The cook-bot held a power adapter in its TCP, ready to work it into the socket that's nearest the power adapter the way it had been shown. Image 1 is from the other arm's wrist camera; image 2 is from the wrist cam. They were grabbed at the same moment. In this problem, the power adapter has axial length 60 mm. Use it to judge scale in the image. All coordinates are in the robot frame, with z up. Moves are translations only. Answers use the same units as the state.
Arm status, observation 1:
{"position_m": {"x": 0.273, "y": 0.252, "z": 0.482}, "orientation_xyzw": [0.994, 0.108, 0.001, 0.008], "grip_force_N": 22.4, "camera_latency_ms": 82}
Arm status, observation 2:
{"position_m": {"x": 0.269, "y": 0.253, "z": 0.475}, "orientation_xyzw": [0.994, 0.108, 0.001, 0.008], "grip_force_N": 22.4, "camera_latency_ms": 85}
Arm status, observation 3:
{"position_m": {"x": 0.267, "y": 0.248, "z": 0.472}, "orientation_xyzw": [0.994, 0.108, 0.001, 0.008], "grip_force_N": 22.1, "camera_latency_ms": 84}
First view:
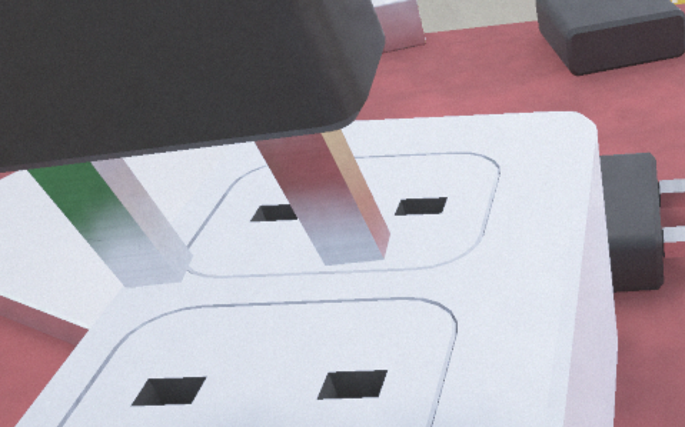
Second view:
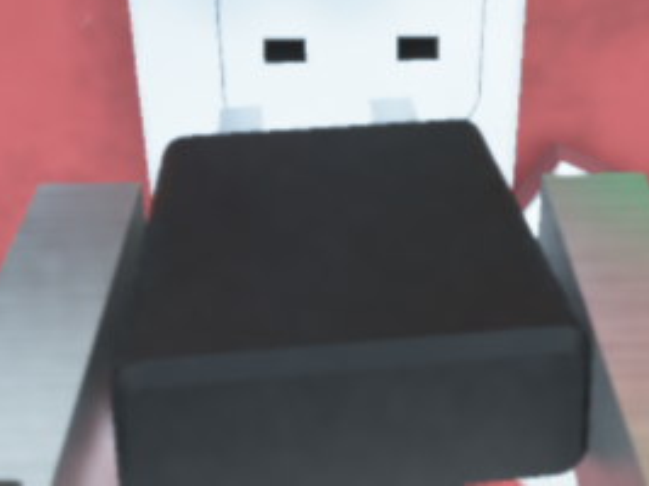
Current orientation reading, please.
[0.994, 0.108, 0.001, 0.008]
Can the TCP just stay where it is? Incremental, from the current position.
{"x": 0.000, "y": 0.000, "z": 0.000}
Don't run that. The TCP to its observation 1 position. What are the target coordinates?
{"x": 0.273, "y": 0.252, "z": 0.482}
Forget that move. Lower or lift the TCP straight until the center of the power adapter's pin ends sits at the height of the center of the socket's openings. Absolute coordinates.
{"x": 0.267, "y": 0.248, "z": 0.456}
